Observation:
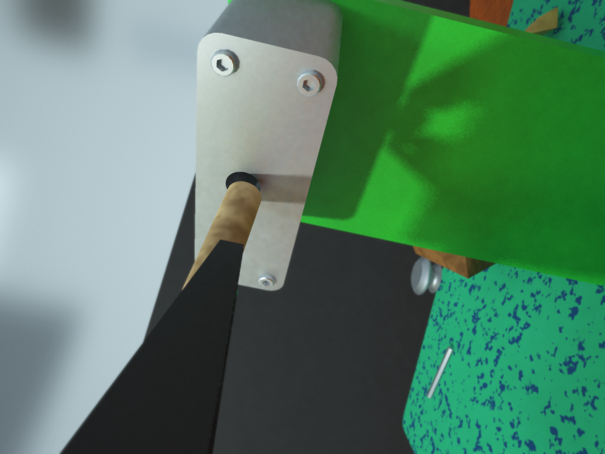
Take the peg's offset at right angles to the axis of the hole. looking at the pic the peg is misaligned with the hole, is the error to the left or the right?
to the right

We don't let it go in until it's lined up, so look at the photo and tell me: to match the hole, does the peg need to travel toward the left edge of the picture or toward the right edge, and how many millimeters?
Toward the left edge, 1 mm

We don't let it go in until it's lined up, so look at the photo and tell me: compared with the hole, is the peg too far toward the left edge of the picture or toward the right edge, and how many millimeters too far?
Toward the right edge, 1 mm

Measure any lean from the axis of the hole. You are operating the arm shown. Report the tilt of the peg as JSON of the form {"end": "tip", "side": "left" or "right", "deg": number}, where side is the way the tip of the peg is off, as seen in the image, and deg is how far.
{"end": "tip", "side": "right", "deg": 3}

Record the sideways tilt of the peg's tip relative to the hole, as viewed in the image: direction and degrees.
Right, 3°
